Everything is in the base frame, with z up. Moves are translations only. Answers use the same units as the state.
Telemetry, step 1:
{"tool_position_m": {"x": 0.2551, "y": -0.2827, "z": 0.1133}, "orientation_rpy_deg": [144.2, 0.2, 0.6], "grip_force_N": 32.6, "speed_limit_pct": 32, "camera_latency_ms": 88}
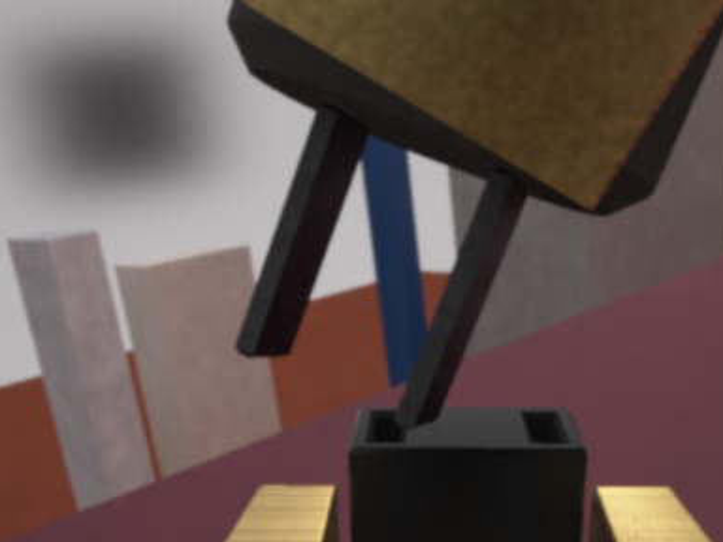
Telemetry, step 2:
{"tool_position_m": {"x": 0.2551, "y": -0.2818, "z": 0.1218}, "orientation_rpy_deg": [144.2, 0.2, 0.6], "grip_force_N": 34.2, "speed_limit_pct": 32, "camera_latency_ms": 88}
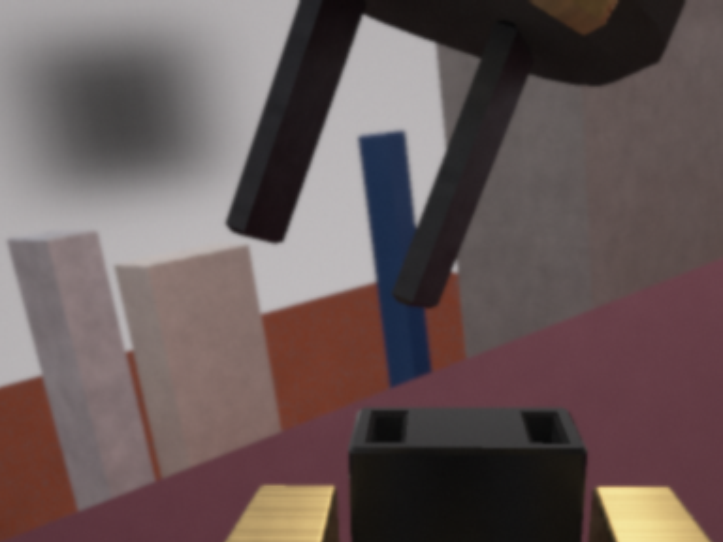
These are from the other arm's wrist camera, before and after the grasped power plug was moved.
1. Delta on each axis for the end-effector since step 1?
{"x": 0.0000, "y": 0.0009, "z": 0.0085}

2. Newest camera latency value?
88 ms

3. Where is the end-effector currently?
{"x": 0.2551, "y": -0.2818, "z": 0.1218}
